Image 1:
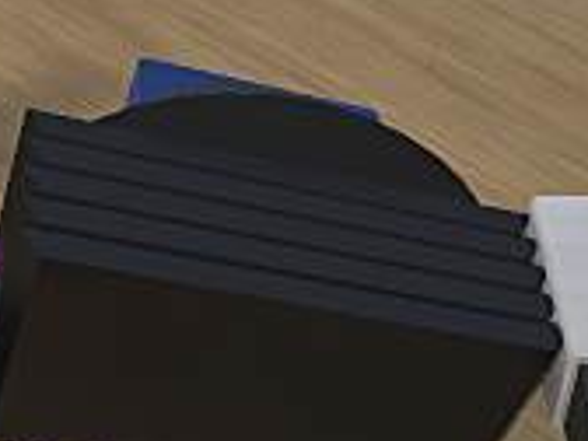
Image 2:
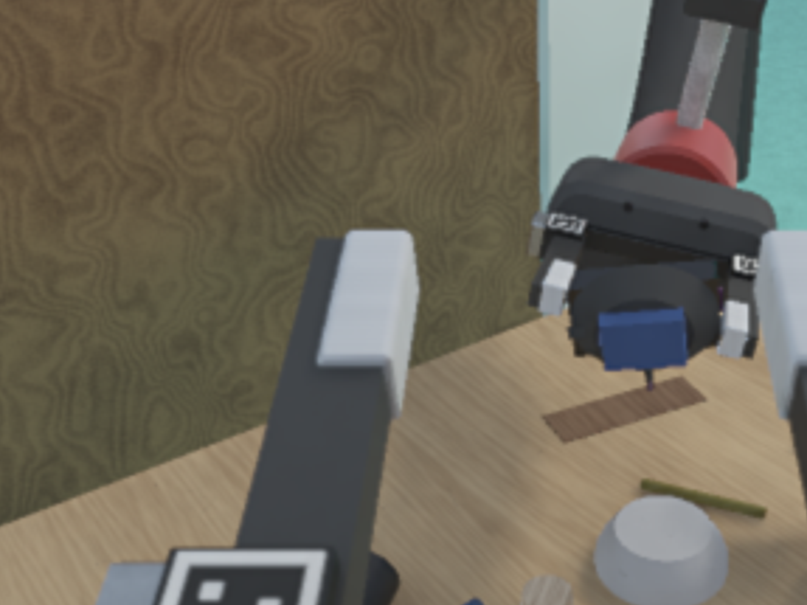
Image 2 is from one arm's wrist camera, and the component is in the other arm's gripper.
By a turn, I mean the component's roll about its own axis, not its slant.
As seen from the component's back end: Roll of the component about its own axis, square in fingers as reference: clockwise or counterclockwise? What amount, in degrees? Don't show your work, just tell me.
clockwise, 18°
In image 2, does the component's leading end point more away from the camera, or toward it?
toward
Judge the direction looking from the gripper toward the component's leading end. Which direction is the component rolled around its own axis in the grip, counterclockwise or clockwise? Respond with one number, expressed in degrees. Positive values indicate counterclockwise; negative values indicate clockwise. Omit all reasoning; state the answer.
-18
